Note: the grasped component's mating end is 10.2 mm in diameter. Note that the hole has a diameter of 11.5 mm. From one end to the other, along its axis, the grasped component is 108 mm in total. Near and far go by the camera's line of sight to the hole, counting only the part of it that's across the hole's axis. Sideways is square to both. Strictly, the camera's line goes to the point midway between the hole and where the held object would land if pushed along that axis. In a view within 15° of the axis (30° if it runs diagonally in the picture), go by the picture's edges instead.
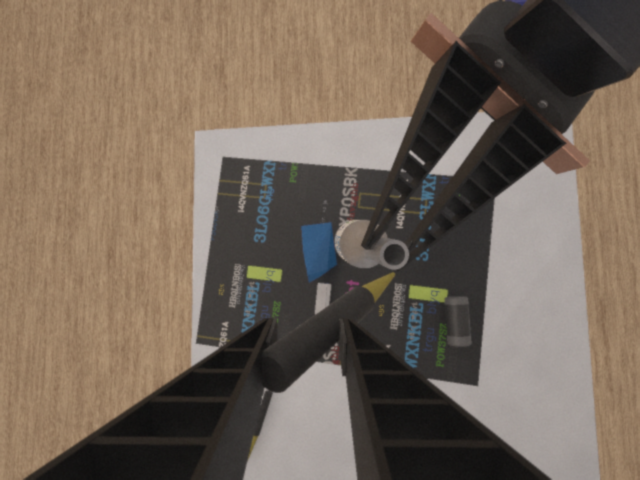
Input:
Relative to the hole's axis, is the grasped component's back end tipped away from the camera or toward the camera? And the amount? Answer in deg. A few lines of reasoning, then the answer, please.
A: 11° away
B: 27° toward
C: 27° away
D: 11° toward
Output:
Leading end at (393,274)
50 mm back along its center line: (355,304)
If it were straight, that would be at (429,293)
The difference has a component of 55.2 px toward the camera
At about 2.46 px/mm, that's 55.2 / 2.46 = 22.4 mm
Its back end leans asin(22.4 / 50) = 27° that way, so its leading end points away from the camera
So: B
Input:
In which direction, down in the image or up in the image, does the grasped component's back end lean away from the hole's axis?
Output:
Down
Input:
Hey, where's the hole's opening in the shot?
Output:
(394,254)
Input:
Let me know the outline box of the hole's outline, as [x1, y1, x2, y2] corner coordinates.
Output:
[383, 243, 405, 265]
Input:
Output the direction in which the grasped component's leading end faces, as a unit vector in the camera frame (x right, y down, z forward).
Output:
[0.47, -0.19, 0.86]
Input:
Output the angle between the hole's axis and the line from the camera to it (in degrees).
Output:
17°
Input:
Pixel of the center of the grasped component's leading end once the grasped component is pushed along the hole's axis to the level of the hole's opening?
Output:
(392,273)
